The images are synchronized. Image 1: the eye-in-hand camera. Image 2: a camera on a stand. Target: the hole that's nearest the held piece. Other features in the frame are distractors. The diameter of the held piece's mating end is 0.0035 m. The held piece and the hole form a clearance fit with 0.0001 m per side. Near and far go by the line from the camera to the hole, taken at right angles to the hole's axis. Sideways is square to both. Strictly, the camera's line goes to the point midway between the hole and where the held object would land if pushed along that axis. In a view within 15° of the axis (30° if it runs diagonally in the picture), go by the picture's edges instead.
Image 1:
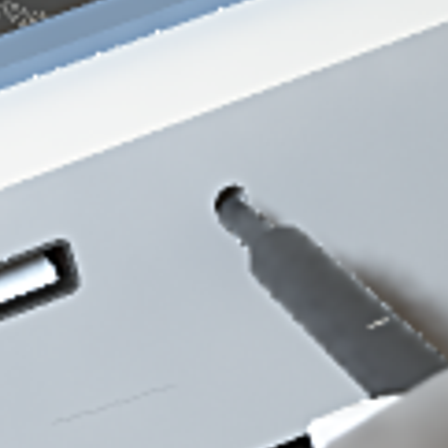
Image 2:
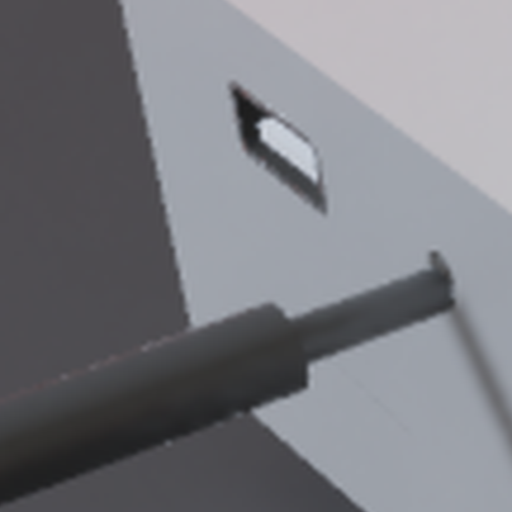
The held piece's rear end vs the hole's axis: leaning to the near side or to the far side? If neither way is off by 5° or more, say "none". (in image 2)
none
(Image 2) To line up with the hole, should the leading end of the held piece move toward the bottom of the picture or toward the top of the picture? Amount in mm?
1 mm up
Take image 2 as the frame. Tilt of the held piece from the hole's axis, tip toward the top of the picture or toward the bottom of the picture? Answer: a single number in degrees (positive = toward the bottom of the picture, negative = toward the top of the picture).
1
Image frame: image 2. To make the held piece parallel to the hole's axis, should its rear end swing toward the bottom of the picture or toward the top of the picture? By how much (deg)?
1° down
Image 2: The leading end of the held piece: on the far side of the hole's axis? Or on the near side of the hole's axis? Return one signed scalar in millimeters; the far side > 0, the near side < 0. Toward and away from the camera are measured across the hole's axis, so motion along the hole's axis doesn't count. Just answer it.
1
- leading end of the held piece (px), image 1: [233, 212]
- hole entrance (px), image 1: [231, 202]
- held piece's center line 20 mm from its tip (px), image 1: [313, 288]
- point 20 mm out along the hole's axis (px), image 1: [312, 281]
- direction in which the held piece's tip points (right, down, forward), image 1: [-0.29, -0.45, 0.84]
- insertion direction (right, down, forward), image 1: [-0.30, -0.47, 0.83]
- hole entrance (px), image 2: [442, 275]
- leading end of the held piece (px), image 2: [442, 288]
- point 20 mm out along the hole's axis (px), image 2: [182, 375]
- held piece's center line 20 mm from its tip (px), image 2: [181, 385]
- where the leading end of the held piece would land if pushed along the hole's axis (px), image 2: [444, 287]
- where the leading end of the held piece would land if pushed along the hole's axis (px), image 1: [232, 211]
